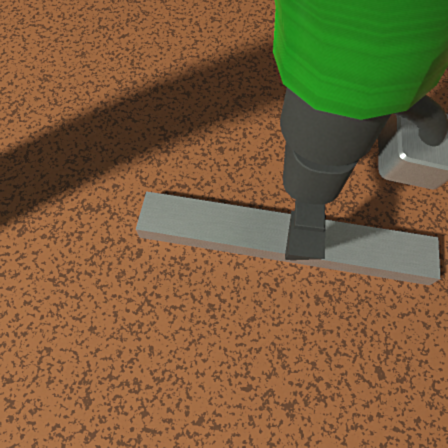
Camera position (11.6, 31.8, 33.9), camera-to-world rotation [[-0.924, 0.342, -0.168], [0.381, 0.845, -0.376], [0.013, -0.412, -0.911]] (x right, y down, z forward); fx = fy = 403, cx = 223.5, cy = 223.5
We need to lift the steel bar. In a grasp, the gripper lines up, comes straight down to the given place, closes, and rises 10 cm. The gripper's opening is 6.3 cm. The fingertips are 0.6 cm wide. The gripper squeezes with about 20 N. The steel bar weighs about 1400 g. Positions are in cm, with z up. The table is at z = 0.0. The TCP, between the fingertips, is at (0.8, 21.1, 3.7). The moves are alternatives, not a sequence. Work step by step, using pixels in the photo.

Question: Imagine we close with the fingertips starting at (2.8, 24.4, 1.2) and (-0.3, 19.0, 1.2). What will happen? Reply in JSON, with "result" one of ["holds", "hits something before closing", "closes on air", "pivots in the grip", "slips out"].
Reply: Open fingertips: (282, 274) and (286, 208)
Their height above the table: 1.2 cm
Way in: clear.
The fingers overlap it by 0.7 cm from their tips.
Width at the pads: 3.8 cm
Once gripped, the pads press on it head-on.
Weight: about 1400 g
Center of mass: (285, 237), 0.1 cm horizontally from the middle of where it's gripped
The pads can hold that.
Answer: {"result": "holds"}

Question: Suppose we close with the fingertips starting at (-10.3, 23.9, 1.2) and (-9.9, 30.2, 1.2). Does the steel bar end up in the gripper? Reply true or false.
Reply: Open fingertips: (410, 215) and (447, 279)
Their height above the table: 1.2 cm
Way in: clear.
The fingers overlap it by 0.7 cm from their tips.
They meet a corner or a slope.
That's too steep for friction to hold.
Answer: false

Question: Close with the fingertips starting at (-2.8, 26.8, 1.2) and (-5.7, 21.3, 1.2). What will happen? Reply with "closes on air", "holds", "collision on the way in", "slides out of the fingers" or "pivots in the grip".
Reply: Open fingertips: (354, 275) and (351, 209)
Their height above the table: 1.2 cm
Way in: clear.
The fingers overlap it by 0.7 cm from their tips.
Width at the pads: 3.7 cm
Once gripped, the pads press on it head-on.
Weight: about 1400 g
Center of mass: (285, 237), 5.9 cm horizontally from the middle of where it's gripped
That's more twist than the pads can resist.
Answer: pivots in the grip
